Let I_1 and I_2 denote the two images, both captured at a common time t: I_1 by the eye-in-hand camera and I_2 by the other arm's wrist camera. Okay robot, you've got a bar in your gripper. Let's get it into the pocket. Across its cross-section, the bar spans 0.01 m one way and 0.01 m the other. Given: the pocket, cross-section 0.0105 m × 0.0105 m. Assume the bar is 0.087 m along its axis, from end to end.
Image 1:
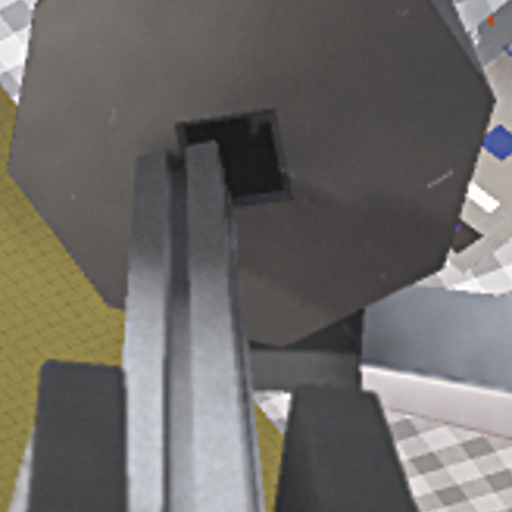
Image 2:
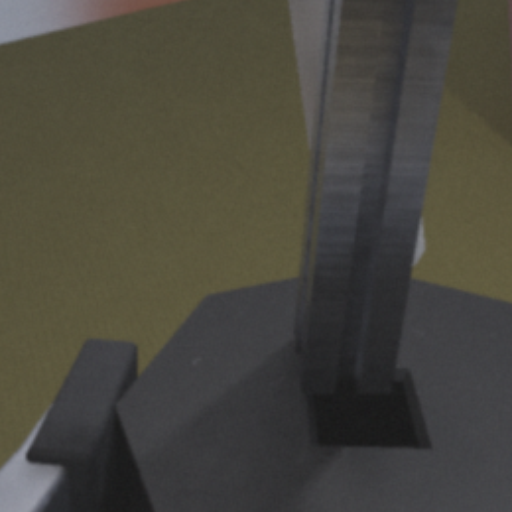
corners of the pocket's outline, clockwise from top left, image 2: (311, 371), (403, 374), (421, 441), (319, 438)
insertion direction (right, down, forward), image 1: [0.20, -0.32, 0.93]
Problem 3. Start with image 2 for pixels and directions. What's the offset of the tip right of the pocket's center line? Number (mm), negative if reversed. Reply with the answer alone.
-3.1
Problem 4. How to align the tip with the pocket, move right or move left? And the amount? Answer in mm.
right, 3.1 mm
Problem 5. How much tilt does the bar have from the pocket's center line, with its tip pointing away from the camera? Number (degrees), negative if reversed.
+4
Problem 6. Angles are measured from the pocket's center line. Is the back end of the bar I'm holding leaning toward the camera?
Yes.
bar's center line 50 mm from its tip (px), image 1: (190, 422)
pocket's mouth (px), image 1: (233, 161)
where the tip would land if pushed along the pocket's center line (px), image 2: (339, 365)
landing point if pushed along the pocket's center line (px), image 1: (185, 183)
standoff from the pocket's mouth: 0.5 mm
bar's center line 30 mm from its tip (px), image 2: (369, 130)
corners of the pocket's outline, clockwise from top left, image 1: (183, 129), (268, 116), (284, 194), (199, 205)
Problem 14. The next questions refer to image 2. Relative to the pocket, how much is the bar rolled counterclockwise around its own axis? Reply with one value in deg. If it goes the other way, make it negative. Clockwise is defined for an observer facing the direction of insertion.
+2
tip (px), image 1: (185, 184)
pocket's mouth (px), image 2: (363, 404)
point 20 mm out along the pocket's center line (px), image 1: (228, 237)
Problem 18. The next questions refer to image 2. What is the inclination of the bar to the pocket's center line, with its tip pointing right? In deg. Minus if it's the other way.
-1
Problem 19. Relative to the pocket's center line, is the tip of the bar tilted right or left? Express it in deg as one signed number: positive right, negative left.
-1
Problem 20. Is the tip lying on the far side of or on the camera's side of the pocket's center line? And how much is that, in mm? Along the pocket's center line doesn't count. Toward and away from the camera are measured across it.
far side, 5.9 mm
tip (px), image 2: (340, 361)
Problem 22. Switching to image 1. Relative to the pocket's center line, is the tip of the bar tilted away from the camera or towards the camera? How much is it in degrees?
away, 1 degree
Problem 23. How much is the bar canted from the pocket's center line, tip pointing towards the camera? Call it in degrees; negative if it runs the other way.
-1
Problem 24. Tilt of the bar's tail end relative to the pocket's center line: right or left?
right
